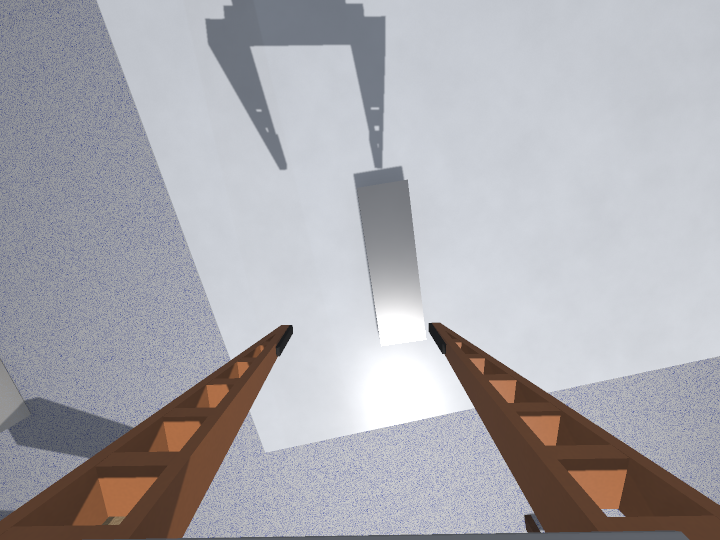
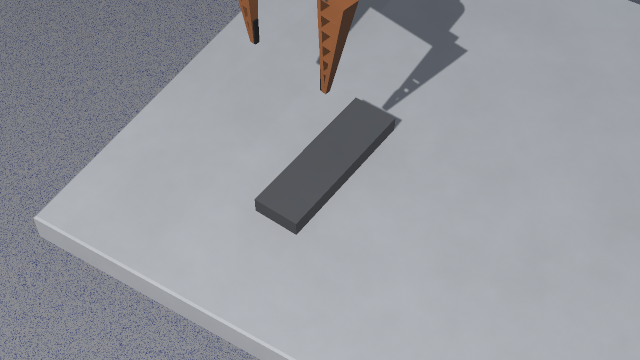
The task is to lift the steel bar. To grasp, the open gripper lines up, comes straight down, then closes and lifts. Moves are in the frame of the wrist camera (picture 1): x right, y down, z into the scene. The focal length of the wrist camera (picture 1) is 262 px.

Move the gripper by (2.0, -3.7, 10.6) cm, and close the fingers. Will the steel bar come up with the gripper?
Yes
